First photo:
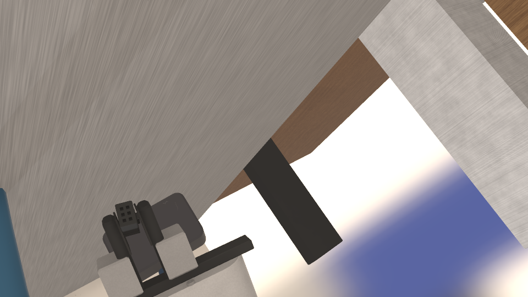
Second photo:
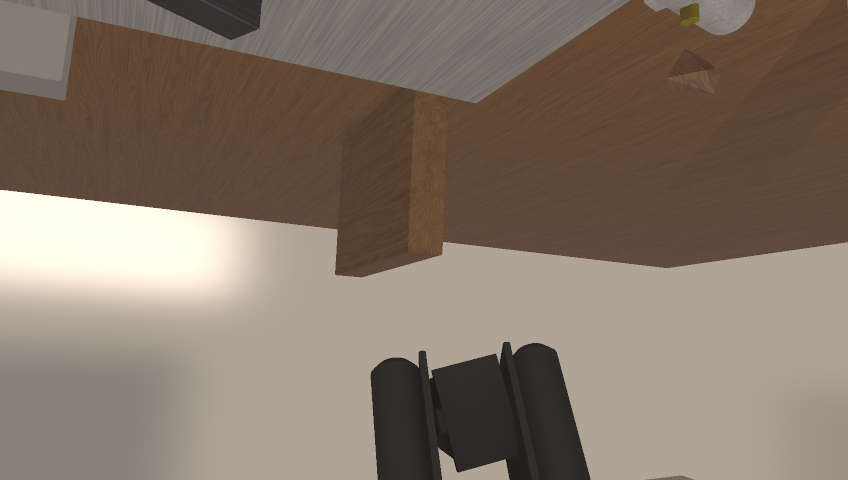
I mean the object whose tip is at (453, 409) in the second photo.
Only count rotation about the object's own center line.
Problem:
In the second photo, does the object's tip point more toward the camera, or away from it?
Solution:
away
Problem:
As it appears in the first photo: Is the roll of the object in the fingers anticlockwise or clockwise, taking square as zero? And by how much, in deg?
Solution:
clockwise, 8°
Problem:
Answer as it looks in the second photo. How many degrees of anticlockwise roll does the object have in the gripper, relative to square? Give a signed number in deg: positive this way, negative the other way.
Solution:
8
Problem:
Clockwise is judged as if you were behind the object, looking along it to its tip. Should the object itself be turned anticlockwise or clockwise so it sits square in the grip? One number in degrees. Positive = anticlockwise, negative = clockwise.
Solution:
-8
